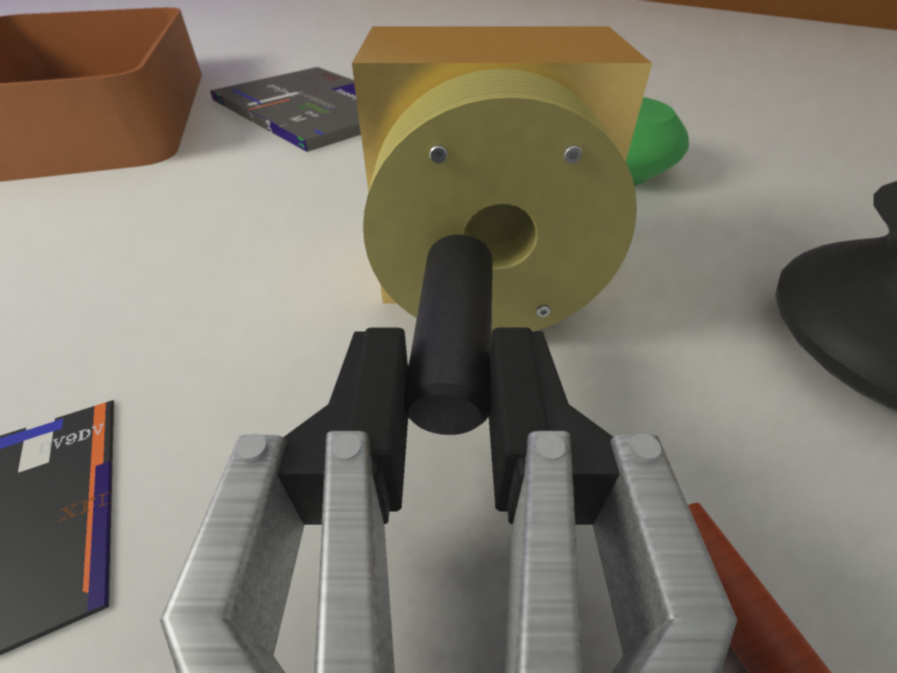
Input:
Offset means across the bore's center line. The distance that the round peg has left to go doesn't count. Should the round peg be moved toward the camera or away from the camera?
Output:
toward the camera

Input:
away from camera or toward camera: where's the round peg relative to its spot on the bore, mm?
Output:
away from camera, 3 mm

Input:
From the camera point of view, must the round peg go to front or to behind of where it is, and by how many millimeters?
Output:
To front, 3 mm

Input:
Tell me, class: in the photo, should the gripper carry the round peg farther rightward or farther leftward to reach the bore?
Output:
It should carry it farther rightward.

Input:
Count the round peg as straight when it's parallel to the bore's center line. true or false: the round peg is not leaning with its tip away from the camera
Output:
true

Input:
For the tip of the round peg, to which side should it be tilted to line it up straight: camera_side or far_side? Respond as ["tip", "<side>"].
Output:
["tip", "far_side"]

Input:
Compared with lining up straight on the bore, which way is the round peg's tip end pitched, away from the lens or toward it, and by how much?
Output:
Toward the lens, 3.1°

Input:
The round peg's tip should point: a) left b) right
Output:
a
